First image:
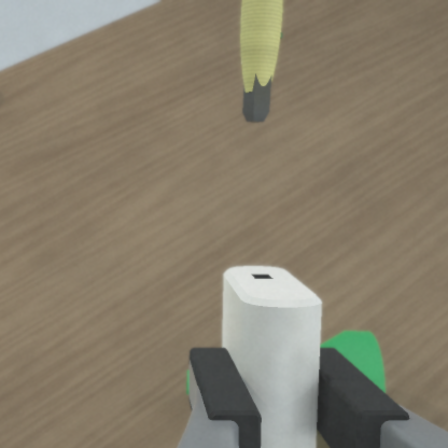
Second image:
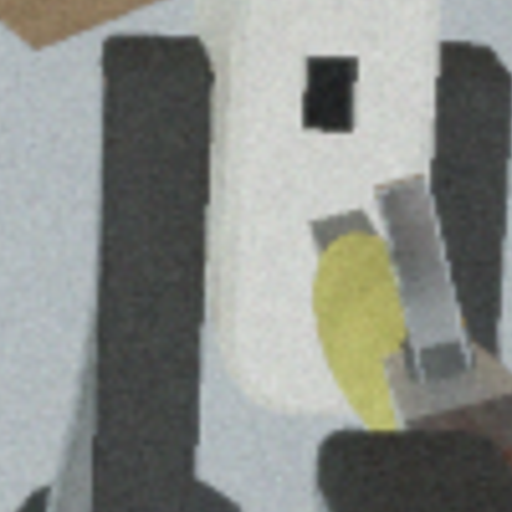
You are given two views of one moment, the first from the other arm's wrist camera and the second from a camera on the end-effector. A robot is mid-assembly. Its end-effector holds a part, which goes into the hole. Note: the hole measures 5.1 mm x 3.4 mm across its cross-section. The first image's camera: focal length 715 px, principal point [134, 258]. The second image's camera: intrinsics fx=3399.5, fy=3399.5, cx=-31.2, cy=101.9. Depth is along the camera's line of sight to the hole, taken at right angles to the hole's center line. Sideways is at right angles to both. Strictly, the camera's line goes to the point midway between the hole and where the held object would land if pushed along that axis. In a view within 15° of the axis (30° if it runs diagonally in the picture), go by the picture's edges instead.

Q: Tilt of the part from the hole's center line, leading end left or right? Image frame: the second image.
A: Left

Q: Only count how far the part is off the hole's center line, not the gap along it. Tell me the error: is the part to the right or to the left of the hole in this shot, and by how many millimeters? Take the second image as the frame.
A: To the left, 3 millimeters

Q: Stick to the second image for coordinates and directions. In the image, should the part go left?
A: No

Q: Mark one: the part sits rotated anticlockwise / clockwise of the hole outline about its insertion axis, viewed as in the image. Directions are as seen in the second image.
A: anticlockwise

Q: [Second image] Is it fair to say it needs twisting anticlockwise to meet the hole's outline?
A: No

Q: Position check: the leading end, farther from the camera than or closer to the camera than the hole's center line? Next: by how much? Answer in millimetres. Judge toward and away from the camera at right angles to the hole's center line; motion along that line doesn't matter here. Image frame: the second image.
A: 0 mm

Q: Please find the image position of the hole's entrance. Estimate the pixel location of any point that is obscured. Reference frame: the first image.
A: [261, 276]

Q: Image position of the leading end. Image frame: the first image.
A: [255, 122]

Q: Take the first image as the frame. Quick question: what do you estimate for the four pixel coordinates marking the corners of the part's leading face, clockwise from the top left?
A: [246, 122], [253, 121], [263, 121], [256, 122]

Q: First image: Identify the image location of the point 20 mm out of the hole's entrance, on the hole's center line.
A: [264, 169]

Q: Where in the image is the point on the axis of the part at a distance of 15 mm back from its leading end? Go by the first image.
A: [260, 36]

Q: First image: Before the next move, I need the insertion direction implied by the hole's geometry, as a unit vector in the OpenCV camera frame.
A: [0.00, 0.99, 0.15]

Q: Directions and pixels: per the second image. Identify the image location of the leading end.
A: [340, 246]

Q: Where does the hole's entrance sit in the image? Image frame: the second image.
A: [329, 93]

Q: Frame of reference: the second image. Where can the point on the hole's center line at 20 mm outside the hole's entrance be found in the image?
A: [364, 180]

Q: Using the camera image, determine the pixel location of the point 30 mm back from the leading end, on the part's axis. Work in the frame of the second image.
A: [432, 411]

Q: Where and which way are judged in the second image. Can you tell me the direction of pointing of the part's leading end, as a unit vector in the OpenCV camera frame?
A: [-0.04, -0.22, 0.97]

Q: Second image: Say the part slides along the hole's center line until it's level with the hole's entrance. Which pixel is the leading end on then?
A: [294, 113]

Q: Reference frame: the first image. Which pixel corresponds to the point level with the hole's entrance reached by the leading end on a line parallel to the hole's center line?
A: [251, 277]

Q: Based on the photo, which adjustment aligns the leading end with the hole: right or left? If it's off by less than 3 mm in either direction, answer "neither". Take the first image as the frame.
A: neither

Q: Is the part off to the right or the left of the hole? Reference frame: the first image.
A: It's off to the left.
